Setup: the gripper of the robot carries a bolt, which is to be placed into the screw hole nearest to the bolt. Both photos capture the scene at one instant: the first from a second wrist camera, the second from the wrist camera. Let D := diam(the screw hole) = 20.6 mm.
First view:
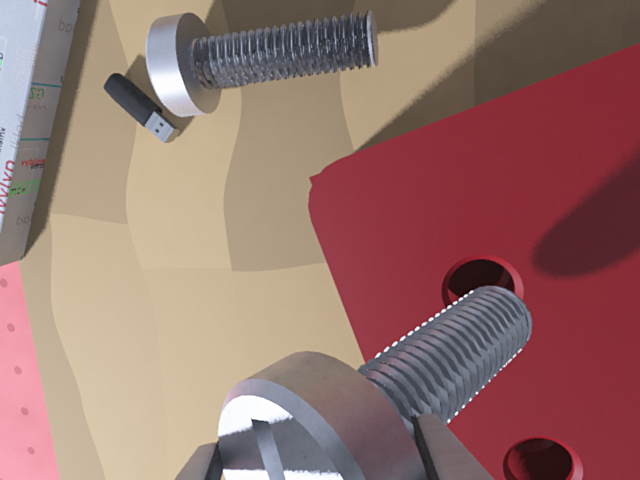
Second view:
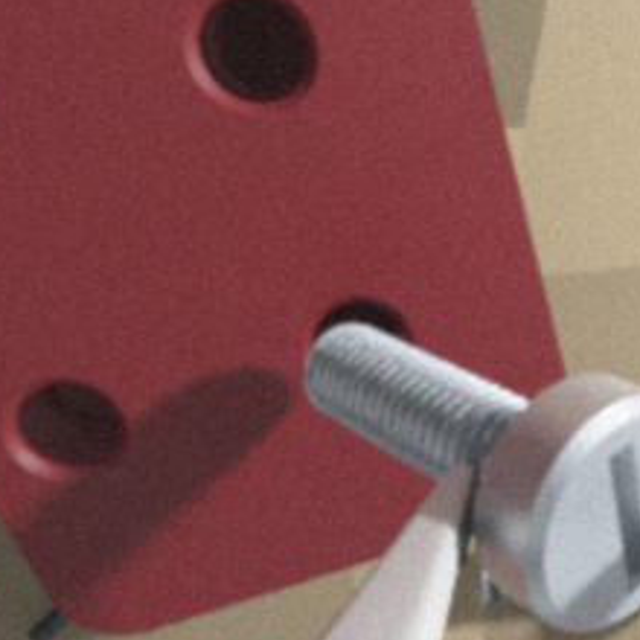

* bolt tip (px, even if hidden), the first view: (497, 318)
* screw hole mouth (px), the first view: (481, 292)
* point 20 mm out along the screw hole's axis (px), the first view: (488, 315)
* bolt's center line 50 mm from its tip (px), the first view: (396, 400)
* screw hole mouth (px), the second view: (359, 347)
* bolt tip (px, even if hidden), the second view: (345, 368)
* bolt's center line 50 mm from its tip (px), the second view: (495, 448)
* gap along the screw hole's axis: 0.017 m
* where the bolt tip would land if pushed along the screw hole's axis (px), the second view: (346, 340)
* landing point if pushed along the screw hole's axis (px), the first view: (491, 297)

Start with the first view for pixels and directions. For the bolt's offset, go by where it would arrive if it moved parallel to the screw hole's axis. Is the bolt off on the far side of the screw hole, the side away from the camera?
Yes

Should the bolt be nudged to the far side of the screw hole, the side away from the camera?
No

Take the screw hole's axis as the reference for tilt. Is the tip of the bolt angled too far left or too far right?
Too far right

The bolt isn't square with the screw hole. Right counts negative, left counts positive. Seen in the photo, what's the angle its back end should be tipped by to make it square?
-29.2°
